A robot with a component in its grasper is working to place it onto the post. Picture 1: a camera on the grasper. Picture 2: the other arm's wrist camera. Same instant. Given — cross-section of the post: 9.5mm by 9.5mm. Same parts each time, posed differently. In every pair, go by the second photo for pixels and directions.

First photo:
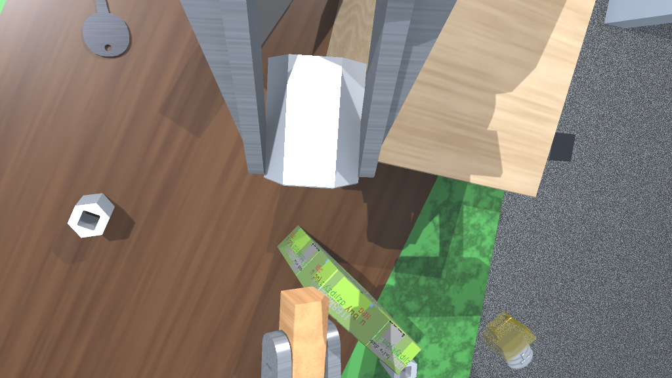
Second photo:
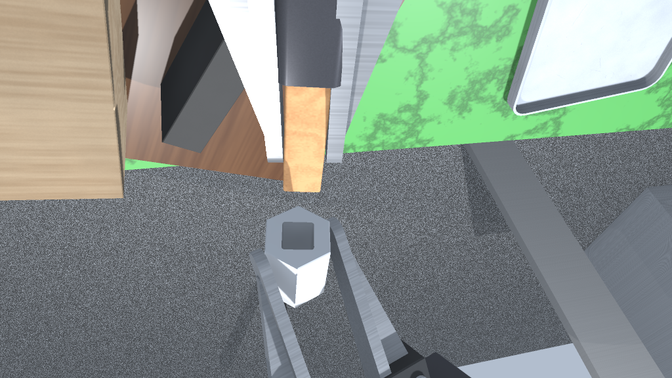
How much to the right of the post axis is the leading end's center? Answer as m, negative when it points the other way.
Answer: 0.0000
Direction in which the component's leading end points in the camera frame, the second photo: [0.10, -0.60, -0.79]

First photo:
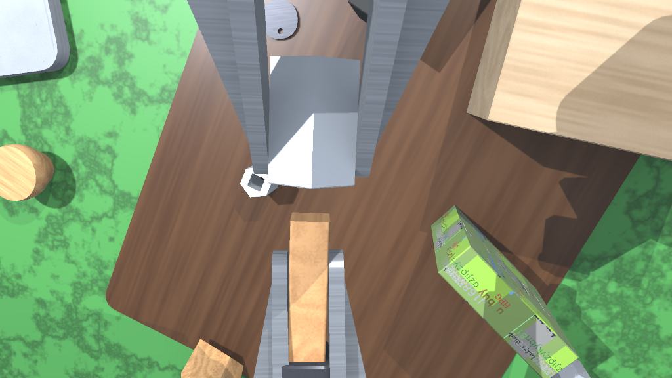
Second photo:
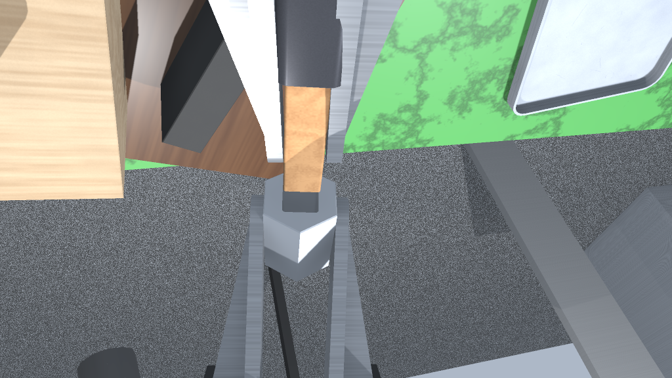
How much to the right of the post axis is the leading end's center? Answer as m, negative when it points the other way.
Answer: 0.0000
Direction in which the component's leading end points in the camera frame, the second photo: [0.10, -0.60, -0.79]

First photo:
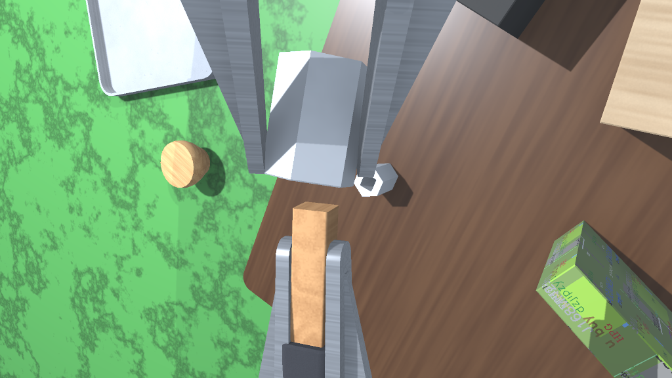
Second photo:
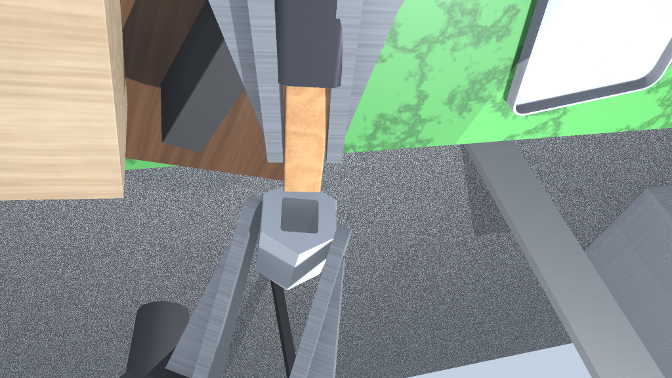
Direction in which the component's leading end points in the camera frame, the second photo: [0.19, -0.49, -0.85]

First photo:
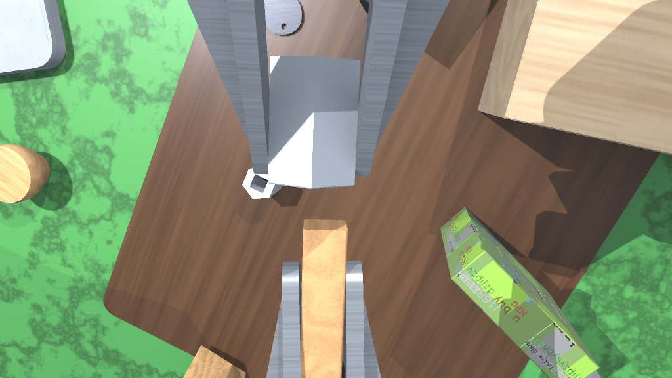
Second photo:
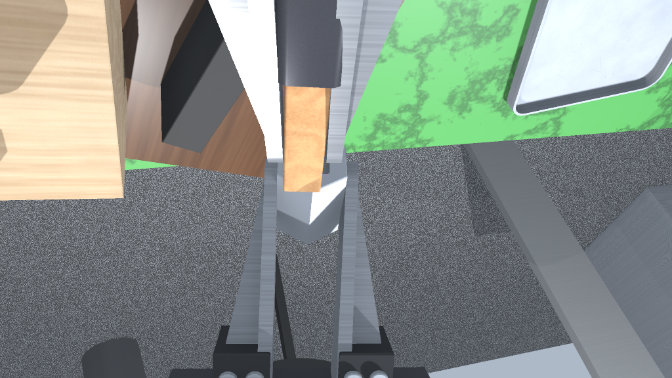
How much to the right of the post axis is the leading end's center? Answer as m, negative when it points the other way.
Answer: 0.0025
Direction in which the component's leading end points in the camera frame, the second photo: [0.10, -0.60, -0.79]
